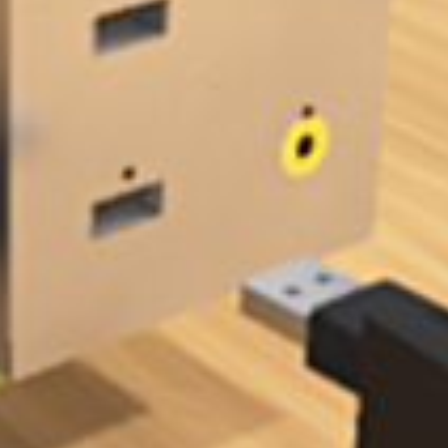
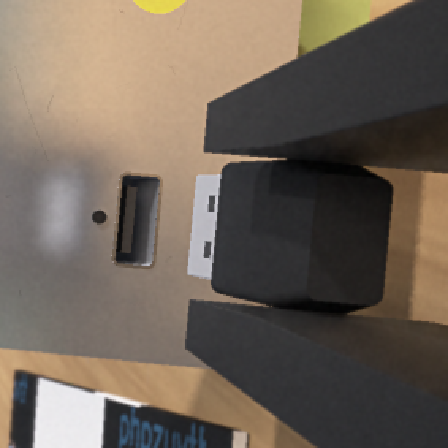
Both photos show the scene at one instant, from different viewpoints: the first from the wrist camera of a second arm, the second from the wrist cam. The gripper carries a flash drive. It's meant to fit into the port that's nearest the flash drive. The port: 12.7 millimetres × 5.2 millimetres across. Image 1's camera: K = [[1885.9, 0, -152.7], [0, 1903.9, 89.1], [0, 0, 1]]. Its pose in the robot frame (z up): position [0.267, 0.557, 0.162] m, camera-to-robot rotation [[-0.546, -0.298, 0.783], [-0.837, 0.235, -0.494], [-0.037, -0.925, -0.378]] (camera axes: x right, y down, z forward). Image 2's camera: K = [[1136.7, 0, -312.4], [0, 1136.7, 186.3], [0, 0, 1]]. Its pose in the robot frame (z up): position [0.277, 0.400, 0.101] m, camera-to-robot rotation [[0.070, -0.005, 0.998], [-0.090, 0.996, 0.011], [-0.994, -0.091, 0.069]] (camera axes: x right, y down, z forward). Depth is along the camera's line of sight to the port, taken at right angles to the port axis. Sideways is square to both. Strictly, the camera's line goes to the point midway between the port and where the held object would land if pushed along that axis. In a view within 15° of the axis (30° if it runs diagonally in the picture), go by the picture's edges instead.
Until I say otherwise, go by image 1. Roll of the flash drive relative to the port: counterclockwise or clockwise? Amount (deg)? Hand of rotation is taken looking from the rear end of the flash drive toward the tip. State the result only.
0 degrees
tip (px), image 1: [273, 283]
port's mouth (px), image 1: [127, 209]
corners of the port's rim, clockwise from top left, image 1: [91, 204], [162, 179], [161, 214], [91, 239]
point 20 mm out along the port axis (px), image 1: [230, 263]
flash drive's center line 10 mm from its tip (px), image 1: [332, 315]
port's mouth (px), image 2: [137, 220]
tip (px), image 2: [210, 226]
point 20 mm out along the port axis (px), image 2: [189, 225]
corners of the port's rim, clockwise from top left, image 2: [122, 174], [160, 177], [151, 266], [114, 263]
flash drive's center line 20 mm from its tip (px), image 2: [287, 233]
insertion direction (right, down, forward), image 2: [0.07, 0.00, 1.00]
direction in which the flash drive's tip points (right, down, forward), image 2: [0.07, 0.00, 1.00]
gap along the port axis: 2.76 cm
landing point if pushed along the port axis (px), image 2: [135, 219]
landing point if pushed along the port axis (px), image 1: [127, 207]
